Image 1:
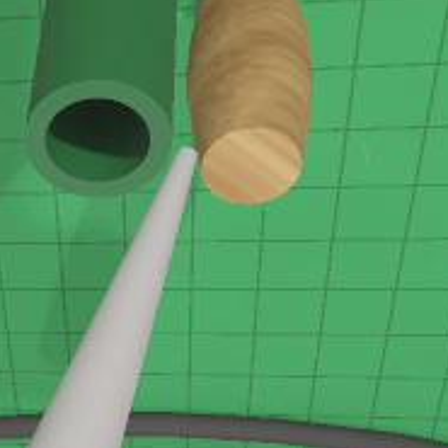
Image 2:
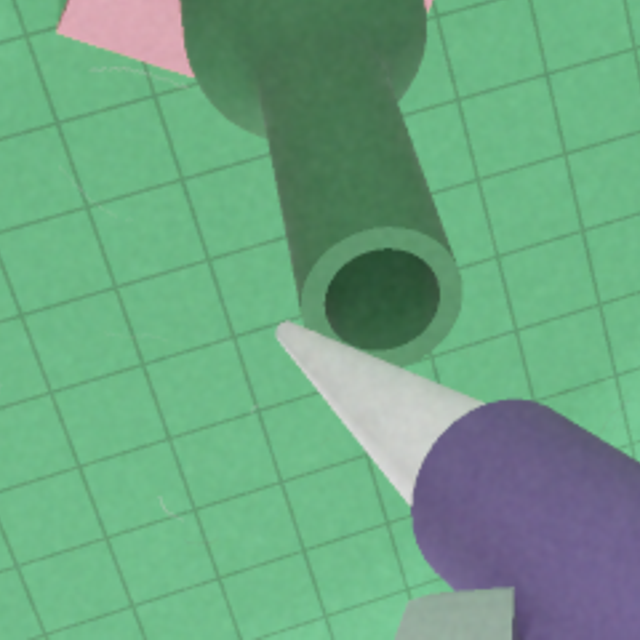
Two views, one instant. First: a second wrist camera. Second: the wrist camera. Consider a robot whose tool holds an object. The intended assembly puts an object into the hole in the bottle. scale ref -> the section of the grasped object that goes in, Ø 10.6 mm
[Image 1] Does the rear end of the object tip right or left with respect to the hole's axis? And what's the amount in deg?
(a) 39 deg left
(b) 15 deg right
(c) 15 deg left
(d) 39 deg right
c

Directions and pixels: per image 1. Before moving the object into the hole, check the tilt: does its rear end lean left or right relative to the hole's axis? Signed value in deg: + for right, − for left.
-15

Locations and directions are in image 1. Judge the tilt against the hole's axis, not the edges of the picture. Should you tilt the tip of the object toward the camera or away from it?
away
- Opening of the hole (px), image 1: (97, 141)
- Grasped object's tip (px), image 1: (187, 153)
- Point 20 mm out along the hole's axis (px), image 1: (84, 267)
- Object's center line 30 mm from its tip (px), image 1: (96, 391)
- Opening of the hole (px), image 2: (382, 300)
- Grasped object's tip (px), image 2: (286, 332)
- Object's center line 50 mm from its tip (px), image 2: (491, 487)
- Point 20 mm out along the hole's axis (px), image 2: (414, 414)
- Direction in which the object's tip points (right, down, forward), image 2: [-0.44, -0.05, 0.89]
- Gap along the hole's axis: 1.7 mm
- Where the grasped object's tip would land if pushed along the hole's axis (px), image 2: (285, 323)
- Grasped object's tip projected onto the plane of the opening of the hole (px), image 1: (187, 143)

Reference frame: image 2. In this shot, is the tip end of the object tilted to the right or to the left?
It's tilted to the left.

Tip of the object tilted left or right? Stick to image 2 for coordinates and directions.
Left
